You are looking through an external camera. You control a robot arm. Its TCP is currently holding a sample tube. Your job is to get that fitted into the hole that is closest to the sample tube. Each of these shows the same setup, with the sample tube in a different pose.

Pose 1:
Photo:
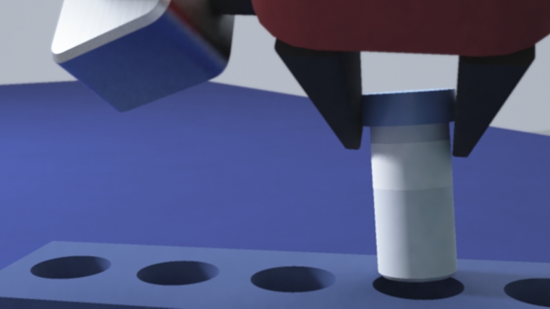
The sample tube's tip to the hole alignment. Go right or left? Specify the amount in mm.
0 mm
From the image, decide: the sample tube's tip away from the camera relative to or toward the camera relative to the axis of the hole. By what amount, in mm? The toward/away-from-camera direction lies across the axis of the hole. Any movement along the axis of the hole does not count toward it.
away, 5 mm

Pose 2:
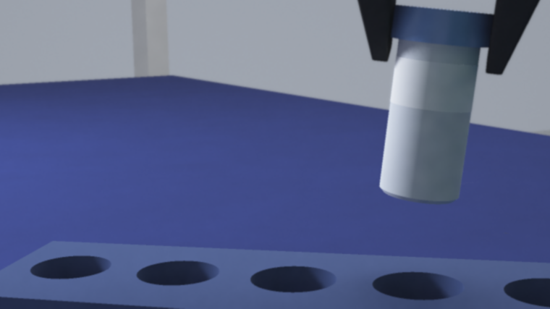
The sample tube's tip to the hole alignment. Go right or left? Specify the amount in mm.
0 mm
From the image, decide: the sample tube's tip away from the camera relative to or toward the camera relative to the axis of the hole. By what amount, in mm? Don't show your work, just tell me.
away, 6 mm

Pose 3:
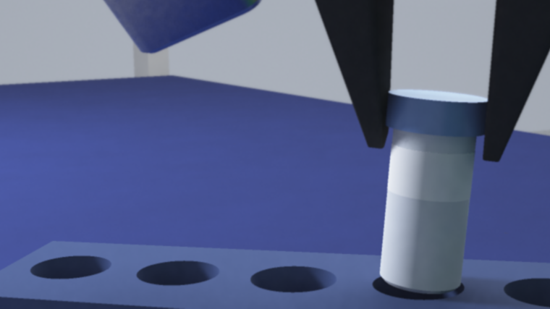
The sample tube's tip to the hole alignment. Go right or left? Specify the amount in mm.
0 mm
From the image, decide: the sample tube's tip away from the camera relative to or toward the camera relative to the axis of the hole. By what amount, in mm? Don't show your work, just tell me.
0 mm

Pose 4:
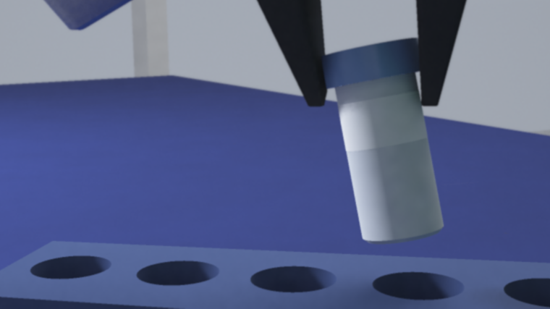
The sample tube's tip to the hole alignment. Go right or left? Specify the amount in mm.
right, 3 mm
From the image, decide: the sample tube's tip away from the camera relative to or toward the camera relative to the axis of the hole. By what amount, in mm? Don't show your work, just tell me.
toward, 4 mm

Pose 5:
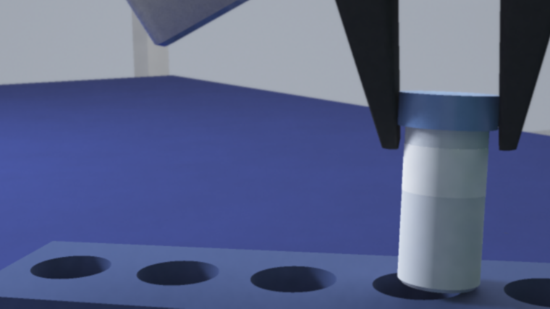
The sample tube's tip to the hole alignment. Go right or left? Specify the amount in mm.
left, 5 mm
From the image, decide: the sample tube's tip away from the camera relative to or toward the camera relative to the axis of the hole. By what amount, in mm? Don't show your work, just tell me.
toward, 2 mm

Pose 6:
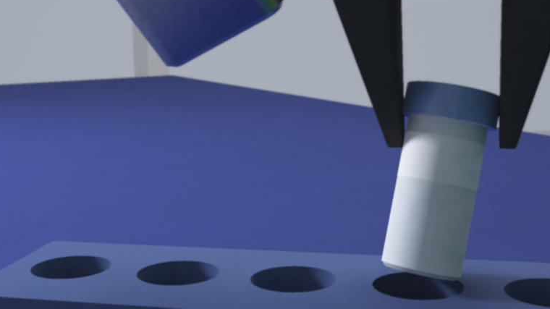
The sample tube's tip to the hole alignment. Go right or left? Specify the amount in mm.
left, 1 mm
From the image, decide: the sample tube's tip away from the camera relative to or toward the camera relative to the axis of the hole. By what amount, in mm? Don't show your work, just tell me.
away, 2 mm

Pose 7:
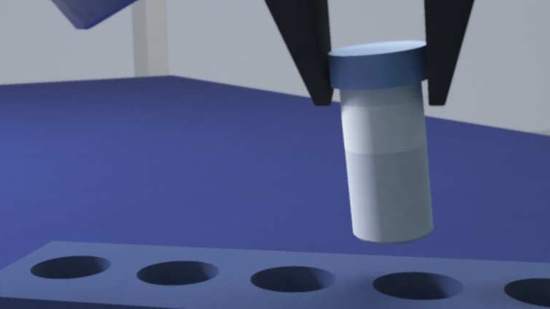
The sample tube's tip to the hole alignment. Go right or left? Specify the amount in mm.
right, 6 mm
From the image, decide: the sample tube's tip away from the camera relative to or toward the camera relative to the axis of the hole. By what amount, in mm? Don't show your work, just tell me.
away, 1 mm

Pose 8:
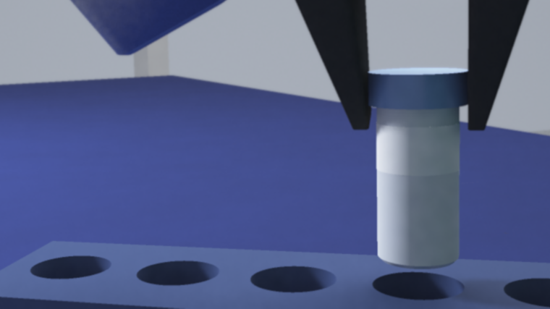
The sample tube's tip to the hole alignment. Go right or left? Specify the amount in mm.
0 mm
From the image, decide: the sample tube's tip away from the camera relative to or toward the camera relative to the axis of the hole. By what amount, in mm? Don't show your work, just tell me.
0 mm
